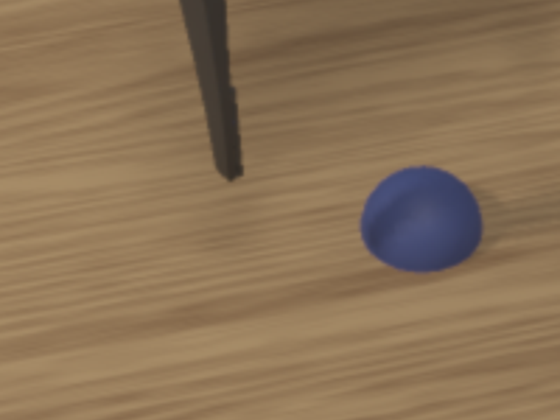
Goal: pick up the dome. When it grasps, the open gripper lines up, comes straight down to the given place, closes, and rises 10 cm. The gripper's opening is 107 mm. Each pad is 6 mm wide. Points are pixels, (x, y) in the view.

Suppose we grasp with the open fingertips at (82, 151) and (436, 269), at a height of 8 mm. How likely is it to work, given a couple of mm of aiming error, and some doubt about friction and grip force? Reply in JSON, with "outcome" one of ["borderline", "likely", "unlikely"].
{"outcome": "unlikely"}
